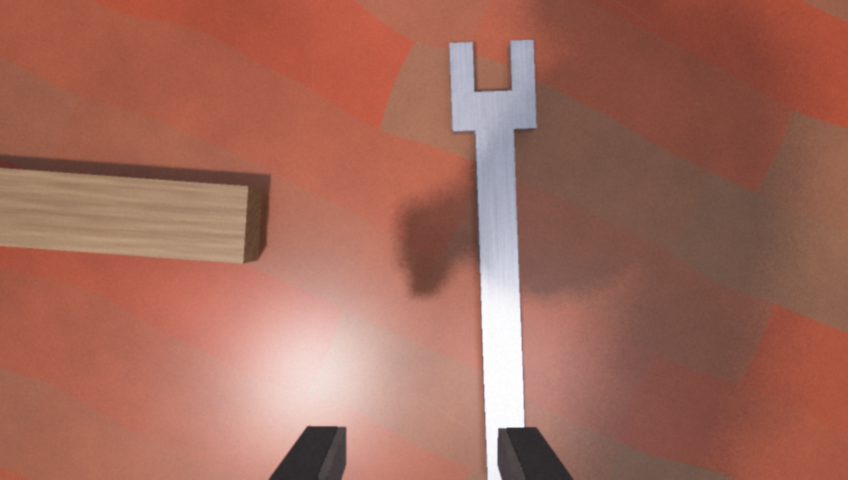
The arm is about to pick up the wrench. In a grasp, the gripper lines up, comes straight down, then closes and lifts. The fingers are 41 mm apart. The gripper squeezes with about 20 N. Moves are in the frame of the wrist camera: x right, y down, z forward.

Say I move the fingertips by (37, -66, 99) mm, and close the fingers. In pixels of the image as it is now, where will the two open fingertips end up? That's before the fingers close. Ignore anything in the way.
(457, 217) and (547, 217)

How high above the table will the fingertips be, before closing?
5 mm

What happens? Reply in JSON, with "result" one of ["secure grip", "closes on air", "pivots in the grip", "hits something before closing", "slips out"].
{"result": "secure grip"}
